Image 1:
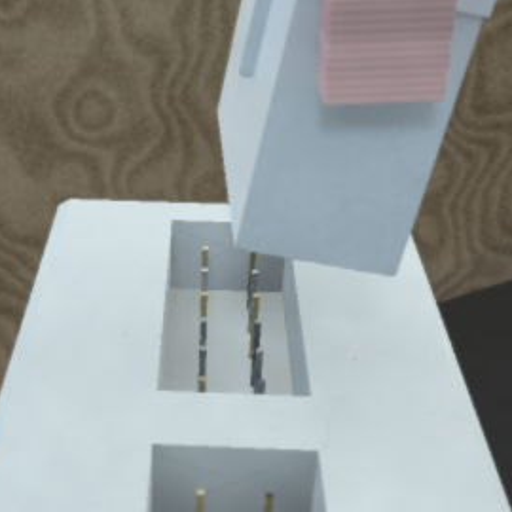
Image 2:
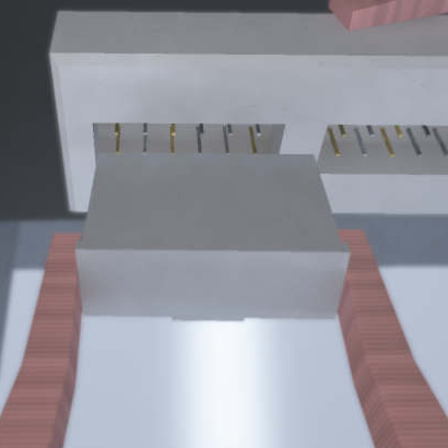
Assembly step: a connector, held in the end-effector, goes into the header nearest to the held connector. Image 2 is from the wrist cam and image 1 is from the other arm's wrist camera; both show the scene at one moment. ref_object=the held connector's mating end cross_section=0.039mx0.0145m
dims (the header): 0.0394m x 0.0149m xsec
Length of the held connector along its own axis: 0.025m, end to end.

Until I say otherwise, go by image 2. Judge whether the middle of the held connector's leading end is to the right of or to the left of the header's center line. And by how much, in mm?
3 mm right
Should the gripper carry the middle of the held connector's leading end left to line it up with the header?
yes
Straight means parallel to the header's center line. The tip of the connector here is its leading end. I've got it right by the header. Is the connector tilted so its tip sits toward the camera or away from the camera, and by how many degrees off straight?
Tip away from the camera, 10°
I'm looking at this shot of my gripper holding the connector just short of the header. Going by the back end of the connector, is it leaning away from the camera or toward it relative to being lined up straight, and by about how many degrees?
Toward the camera, 10°
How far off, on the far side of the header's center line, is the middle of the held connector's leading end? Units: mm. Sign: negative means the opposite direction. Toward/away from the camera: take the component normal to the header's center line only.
-5
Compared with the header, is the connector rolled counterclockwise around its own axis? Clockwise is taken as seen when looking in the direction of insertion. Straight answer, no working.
yes
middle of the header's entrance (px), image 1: (231, 295)
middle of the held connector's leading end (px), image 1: (292, 183)
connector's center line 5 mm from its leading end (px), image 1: (305, 137)
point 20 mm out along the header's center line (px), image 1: (241, 124)
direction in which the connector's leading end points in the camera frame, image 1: [-0.18, 0.85, 0.50]
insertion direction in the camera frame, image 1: [-0.01, 0.85, 0.53]
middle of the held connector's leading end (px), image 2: (204, 183)
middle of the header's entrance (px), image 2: (187, 149)
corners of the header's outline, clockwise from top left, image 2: (92, 122), (285, 124), (274, 173), (96, 172)
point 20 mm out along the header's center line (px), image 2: (191, 224)
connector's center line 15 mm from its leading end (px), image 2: (207, 240)
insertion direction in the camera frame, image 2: [0.00, -0.69, 0.73]
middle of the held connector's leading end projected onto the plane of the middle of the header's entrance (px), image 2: (199, 130)
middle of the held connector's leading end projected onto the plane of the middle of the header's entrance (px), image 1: (281, 307)
